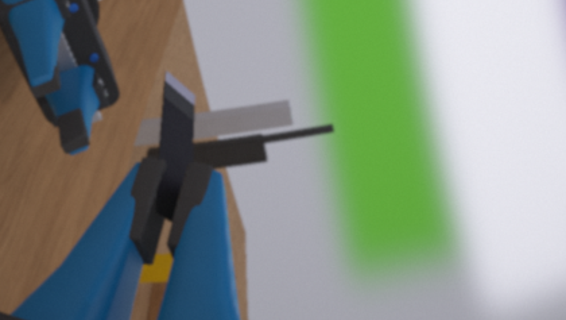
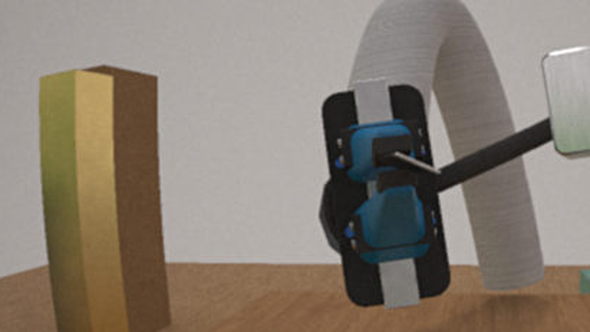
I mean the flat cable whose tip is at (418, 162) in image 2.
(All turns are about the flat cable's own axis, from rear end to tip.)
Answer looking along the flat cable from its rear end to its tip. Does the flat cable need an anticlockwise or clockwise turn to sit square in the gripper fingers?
clockwise
